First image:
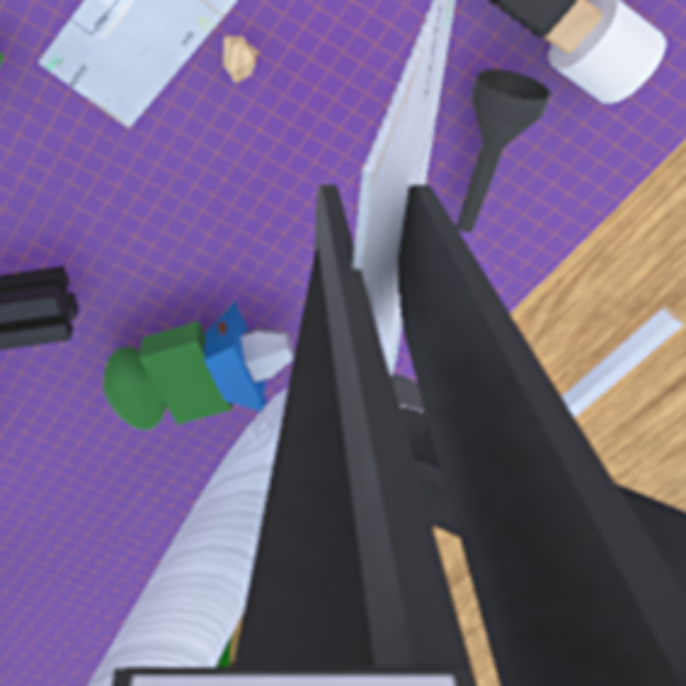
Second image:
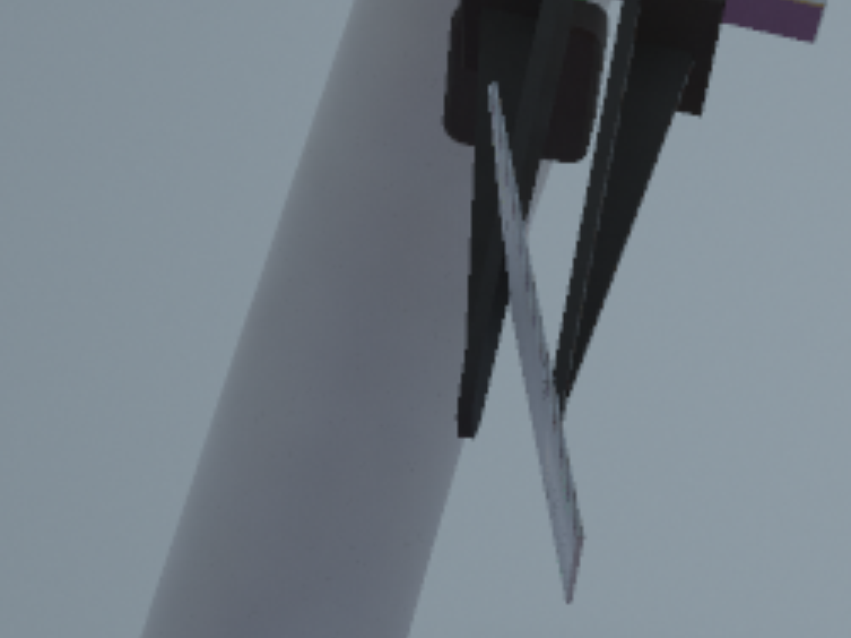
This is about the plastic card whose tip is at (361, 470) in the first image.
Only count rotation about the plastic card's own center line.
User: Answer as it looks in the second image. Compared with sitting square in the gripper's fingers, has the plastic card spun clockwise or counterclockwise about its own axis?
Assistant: Counterclockwise
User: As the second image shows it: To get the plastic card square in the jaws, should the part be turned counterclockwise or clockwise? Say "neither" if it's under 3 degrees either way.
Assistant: Clockwise
